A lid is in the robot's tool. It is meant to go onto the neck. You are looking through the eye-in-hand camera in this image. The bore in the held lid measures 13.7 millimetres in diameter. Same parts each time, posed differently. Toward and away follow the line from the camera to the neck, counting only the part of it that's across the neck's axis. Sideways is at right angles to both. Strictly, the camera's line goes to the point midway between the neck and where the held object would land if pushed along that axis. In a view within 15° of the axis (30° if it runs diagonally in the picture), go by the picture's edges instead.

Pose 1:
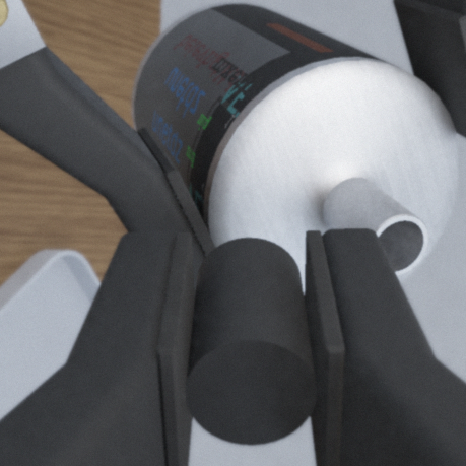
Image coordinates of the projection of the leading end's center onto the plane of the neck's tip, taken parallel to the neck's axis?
[243, 274]

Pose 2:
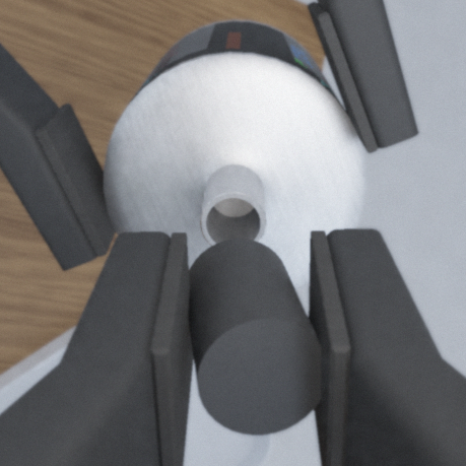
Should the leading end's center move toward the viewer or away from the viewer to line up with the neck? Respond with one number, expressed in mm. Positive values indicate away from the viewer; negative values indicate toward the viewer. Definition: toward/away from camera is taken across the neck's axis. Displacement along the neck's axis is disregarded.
-3.3
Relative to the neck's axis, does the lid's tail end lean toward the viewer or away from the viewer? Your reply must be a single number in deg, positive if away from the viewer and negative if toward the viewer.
0
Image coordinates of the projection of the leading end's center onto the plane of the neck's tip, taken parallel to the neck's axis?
[237, 240]

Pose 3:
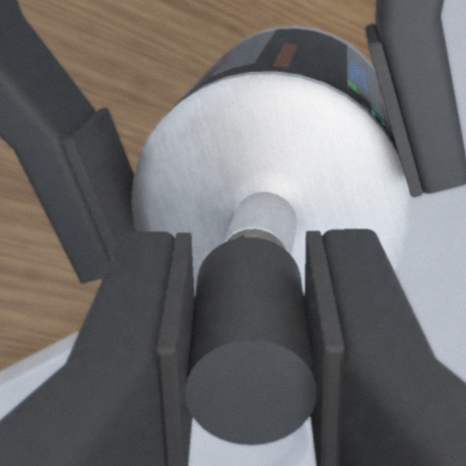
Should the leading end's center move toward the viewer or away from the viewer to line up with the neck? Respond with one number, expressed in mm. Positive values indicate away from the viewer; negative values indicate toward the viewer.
0.3
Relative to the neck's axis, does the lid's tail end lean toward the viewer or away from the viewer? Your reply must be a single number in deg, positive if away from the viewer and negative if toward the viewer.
3
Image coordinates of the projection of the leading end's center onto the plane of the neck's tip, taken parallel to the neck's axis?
[255, 259]

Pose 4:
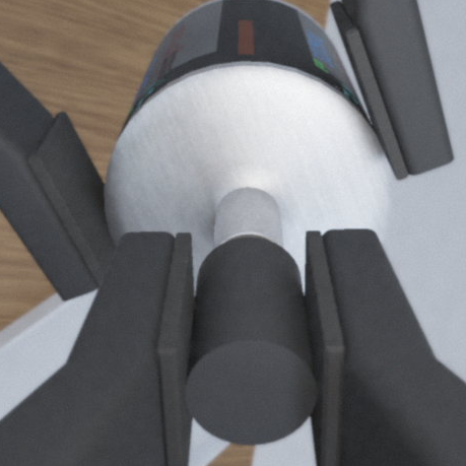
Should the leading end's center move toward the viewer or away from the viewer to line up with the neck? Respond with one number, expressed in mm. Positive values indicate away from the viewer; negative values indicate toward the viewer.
0.0
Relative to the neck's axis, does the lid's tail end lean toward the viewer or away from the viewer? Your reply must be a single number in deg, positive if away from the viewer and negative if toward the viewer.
0
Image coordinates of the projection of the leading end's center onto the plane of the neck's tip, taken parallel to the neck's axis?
[248, 265]

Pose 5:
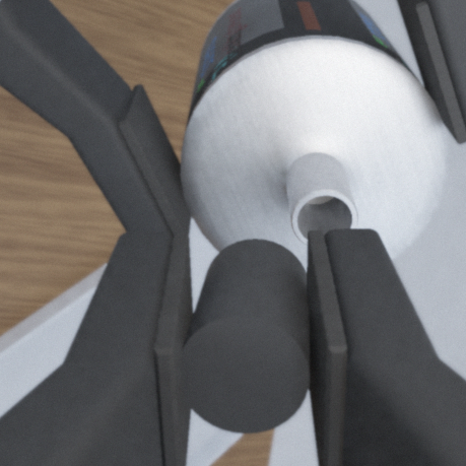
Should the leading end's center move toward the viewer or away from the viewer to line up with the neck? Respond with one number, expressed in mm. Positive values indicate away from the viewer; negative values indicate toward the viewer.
-0.8
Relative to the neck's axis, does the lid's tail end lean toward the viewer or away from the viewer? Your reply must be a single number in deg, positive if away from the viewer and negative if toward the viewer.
-8
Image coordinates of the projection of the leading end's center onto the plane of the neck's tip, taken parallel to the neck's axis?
[255, 232]

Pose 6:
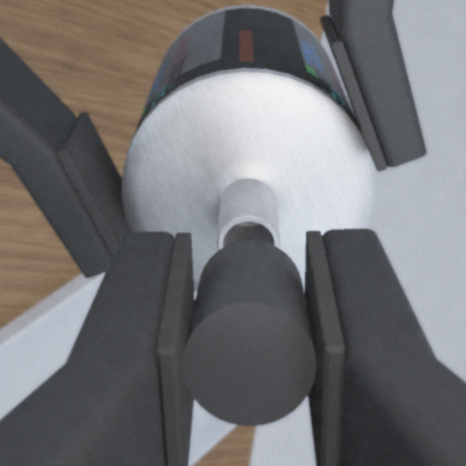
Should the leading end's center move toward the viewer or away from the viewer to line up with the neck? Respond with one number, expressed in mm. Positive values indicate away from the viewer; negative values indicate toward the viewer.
5.3
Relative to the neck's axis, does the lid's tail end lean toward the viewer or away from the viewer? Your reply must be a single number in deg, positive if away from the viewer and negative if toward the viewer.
-12
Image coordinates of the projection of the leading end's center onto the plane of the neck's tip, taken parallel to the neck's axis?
[249, 219]

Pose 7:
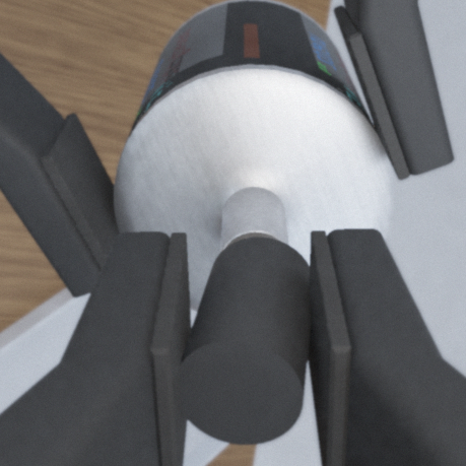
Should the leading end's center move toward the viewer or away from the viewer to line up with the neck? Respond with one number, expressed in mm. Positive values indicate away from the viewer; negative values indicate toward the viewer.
1.6
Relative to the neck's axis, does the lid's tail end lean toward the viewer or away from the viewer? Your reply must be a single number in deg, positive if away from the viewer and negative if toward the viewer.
0
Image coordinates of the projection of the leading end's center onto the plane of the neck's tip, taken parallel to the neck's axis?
[260, 254]
